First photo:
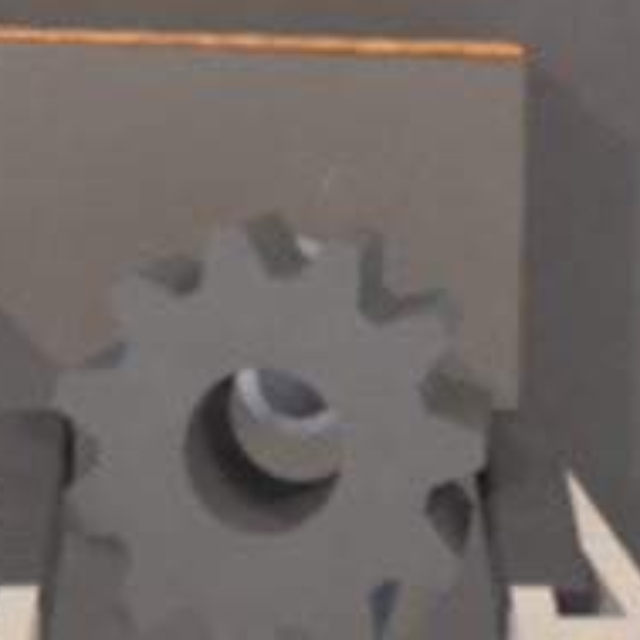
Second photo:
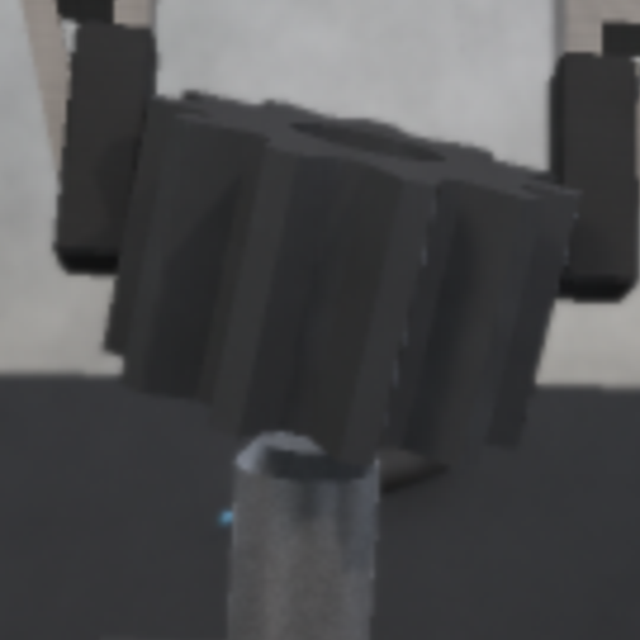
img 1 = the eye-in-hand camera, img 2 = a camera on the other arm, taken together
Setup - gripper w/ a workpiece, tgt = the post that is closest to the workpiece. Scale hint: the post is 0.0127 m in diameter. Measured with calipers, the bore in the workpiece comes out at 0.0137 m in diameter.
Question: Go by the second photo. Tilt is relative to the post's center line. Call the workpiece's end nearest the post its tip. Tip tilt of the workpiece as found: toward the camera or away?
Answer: As found, the tip is tilted 5° away from the camera.
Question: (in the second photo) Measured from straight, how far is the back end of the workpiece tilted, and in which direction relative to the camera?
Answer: 5°, toward the camera
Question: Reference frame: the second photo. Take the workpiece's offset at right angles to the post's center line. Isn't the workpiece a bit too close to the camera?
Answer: No
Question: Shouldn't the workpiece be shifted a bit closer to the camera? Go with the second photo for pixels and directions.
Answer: Yes
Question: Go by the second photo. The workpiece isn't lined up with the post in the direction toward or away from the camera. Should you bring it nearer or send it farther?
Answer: Nearer
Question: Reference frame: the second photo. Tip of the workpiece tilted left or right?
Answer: Left
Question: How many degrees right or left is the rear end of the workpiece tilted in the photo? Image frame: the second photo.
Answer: 9° right.
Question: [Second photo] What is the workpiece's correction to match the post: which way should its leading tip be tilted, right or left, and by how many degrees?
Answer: Right, 9 degrees
